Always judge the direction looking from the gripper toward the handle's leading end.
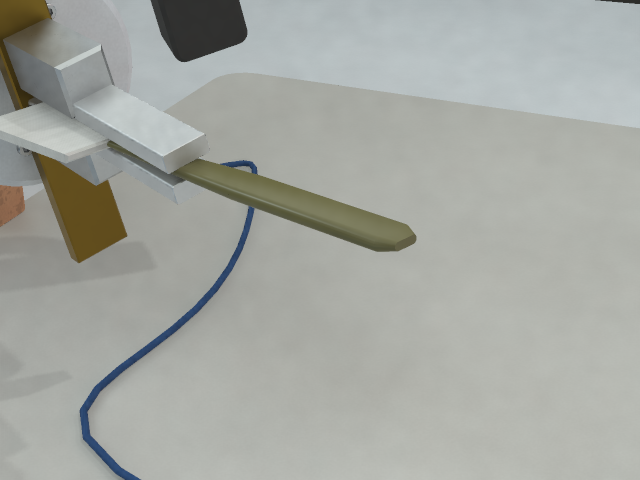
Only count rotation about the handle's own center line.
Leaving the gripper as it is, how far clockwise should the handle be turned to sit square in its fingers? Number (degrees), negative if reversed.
12.6
